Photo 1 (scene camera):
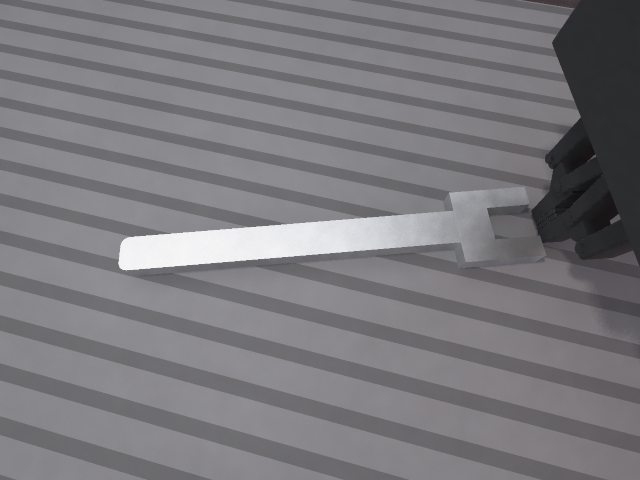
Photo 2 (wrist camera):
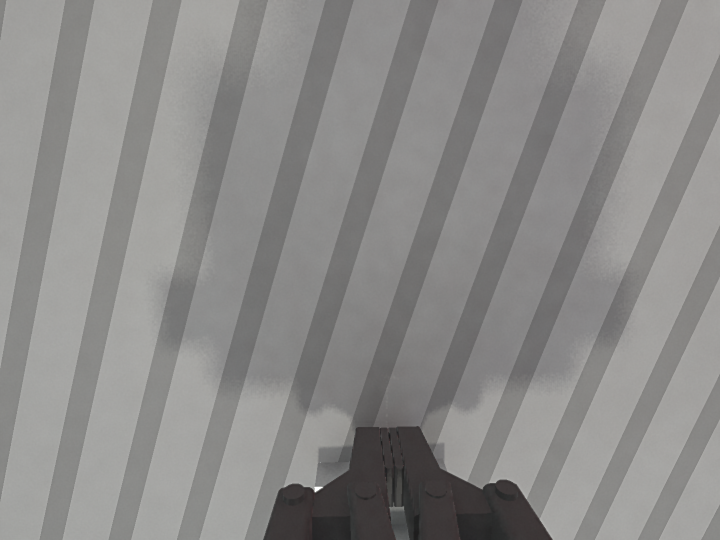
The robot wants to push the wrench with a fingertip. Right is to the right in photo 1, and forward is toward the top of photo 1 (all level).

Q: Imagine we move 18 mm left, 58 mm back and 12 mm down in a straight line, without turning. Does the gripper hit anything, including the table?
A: Yes
